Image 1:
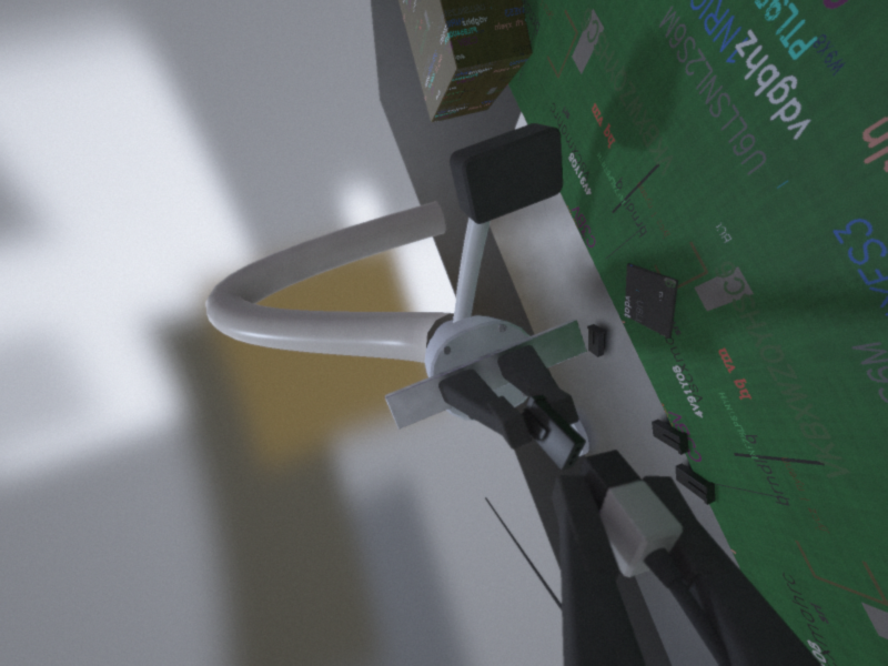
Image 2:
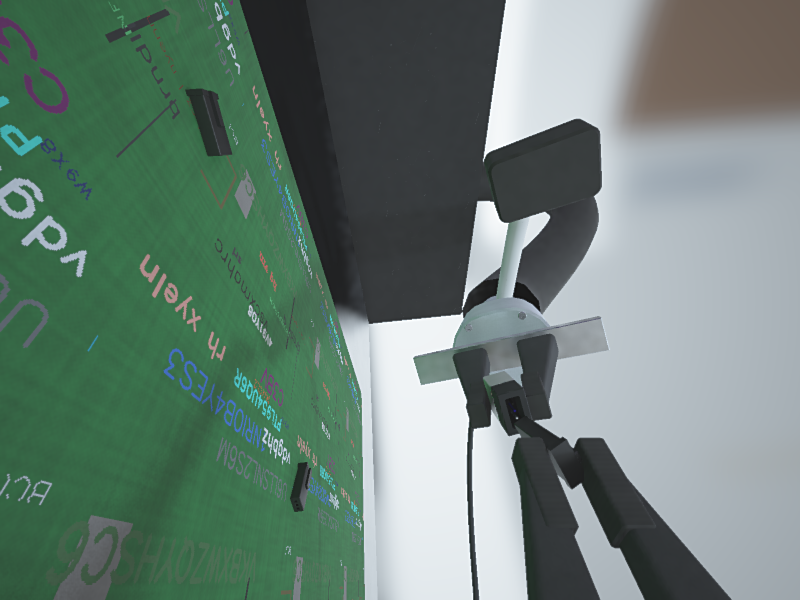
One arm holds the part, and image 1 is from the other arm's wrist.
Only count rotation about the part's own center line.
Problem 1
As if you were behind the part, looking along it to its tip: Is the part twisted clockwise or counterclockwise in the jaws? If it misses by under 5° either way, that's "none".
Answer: Counterclockwise
